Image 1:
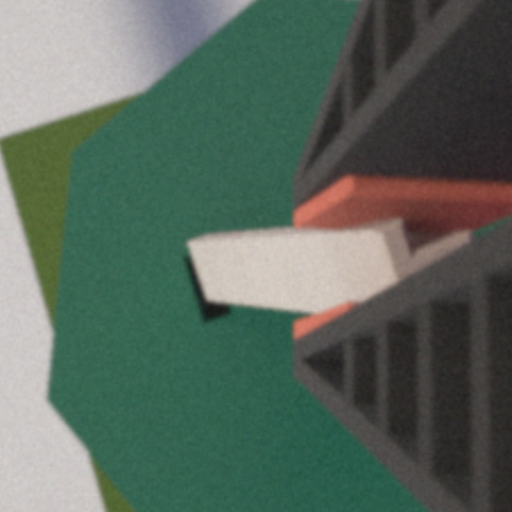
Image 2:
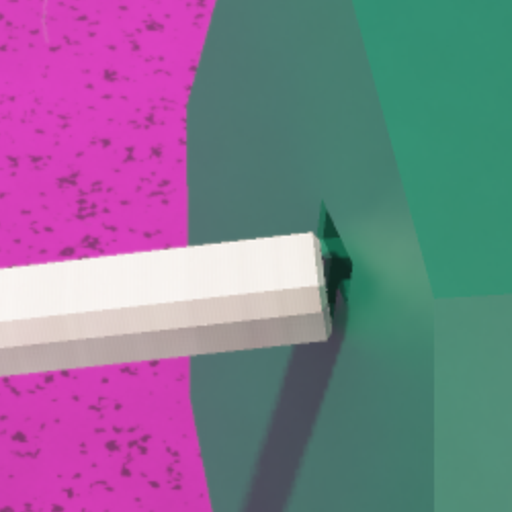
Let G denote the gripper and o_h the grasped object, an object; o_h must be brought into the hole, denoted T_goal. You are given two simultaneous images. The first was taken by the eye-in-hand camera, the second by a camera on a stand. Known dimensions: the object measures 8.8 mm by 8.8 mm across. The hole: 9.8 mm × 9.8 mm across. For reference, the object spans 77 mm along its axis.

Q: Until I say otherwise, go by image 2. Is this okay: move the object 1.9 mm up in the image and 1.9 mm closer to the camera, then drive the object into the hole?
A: Not yet. That move goes the wrong way. Swing the object's rear end 3 degrees up in the image and 17 degrees closer to the camera, pivoting on its tip. Turn it 3 degrees clockwise, as seen from its rear end. Shift the object 1.9 mm up in the image and 1.9 mm farther from the camera. Then push it straight in.
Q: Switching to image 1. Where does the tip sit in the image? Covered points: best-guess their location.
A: (224, 260)
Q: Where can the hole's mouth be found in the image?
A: (228, 279)
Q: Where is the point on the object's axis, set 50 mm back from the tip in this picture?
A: (336, 260)
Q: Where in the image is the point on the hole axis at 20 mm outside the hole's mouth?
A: (223, 261)
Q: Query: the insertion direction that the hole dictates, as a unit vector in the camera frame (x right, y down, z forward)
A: [0.09, 0.07, 0.99]
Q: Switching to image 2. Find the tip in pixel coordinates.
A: (327, 295)
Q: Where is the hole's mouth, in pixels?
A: (330, 275)
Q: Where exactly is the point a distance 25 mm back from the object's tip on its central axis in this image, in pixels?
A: (69, 324)
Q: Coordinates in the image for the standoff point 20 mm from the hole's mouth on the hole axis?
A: (128, 287)
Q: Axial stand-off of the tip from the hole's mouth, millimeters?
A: 1.1 mm
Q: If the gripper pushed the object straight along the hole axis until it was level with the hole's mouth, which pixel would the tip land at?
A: (338, 294)
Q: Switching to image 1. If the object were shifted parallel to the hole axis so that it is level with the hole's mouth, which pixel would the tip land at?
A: (224, 261)
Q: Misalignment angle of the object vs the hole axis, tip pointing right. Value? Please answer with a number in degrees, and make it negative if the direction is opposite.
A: -16
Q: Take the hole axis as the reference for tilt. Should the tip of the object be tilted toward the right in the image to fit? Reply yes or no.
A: yes
